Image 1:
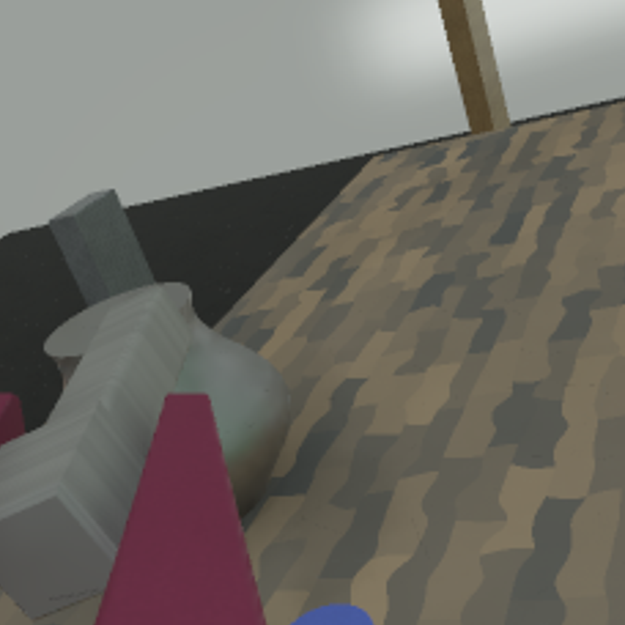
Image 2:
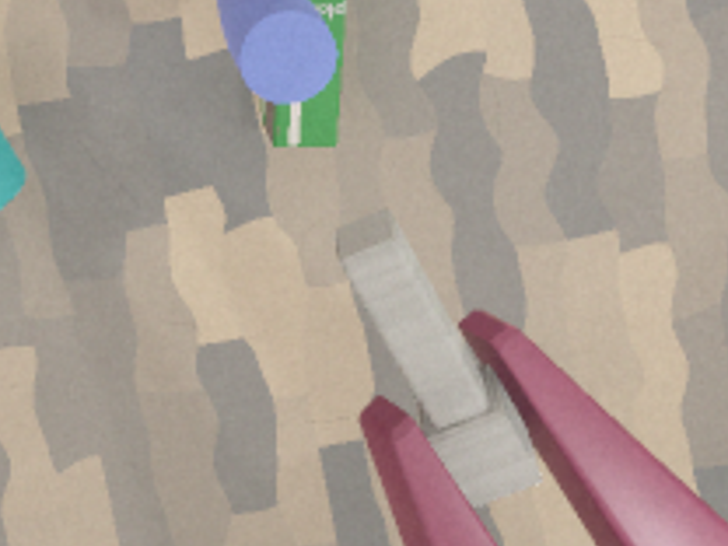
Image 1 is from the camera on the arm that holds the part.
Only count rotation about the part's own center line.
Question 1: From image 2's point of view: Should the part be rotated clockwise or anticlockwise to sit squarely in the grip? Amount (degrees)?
28 degrees anticlockwise
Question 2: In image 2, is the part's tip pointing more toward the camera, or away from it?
Toward
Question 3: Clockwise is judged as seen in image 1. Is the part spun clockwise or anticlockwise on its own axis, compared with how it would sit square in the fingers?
Anticlockwise
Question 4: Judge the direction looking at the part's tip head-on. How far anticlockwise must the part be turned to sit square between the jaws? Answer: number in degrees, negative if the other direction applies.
28
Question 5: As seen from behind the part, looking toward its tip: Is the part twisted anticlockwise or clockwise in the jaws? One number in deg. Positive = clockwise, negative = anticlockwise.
-28
